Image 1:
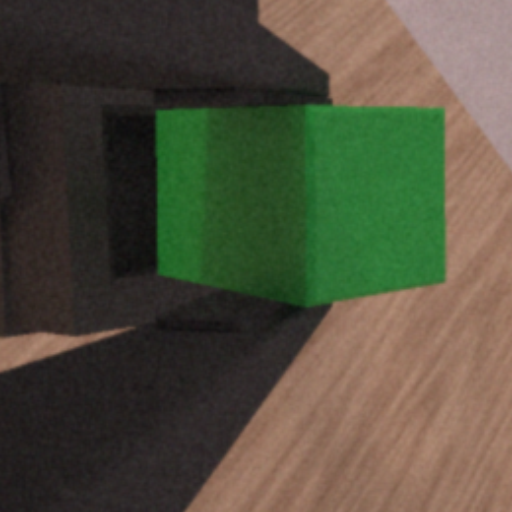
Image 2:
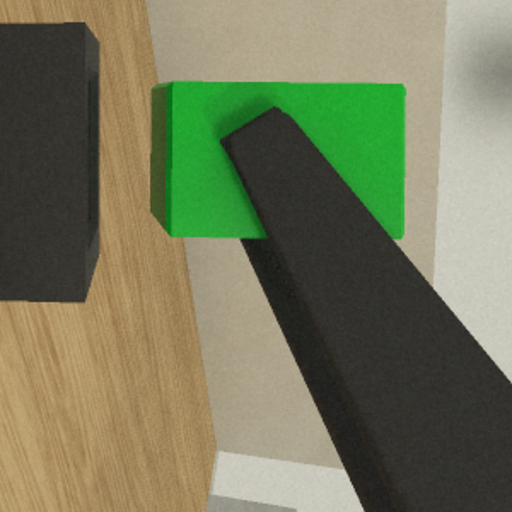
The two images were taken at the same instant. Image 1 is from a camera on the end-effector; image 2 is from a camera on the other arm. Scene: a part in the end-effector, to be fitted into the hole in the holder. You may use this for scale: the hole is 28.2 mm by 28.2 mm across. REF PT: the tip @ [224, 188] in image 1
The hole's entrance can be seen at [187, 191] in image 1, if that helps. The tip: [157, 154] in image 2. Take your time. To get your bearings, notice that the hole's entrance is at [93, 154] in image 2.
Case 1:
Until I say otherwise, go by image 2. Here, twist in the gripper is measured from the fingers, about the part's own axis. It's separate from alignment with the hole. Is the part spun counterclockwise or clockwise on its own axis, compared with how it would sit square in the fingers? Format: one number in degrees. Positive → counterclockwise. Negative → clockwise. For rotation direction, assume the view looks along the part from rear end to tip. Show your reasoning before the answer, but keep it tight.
Across its tip, its midline runs from [157, 220] to [158, 87]
Square in the fingers, that would run from [157, 220] to [158, 87]
So it's rolled about 0°
Answer: 0
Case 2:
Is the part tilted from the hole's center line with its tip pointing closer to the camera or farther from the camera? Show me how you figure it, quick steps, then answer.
If it were straight, the part would be seen about 91° from end-on
It's seen about 97° from end-on
Its rear end leans 97 - 91 = 6° farther from the camera, so its tip points closer to the camera
Answer: closer
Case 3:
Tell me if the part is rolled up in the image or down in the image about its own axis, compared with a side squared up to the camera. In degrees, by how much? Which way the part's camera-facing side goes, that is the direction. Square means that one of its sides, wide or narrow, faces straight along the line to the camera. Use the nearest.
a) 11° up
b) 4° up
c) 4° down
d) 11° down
c
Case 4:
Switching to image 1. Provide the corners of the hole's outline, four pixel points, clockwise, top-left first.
[110, 113], [246, 114], [256, 261], [119, 279]
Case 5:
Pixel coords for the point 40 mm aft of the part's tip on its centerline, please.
[381, 200]
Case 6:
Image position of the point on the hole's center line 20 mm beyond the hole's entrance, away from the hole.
[251, 185]
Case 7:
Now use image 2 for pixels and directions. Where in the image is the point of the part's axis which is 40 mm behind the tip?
[373, 156]
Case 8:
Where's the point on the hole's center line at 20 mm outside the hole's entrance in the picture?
[201, 154]
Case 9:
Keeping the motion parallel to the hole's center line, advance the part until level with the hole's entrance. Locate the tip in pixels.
[93, 153]
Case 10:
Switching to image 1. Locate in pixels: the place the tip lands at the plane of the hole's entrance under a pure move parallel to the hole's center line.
[187, 191]
